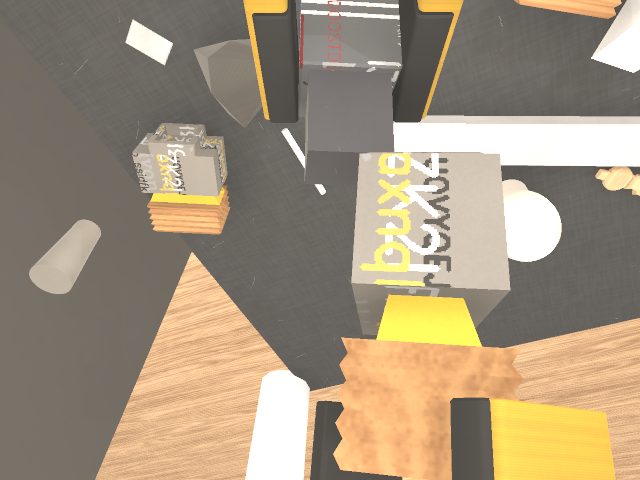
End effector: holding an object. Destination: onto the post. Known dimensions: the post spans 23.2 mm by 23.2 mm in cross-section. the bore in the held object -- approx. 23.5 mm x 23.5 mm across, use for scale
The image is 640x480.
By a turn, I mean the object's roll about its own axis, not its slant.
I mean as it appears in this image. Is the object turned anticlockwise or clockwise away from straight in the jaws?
anticlockwise

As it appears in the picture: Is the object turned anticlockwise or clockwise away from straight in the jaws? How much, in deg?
anticlockwise, 27.9°
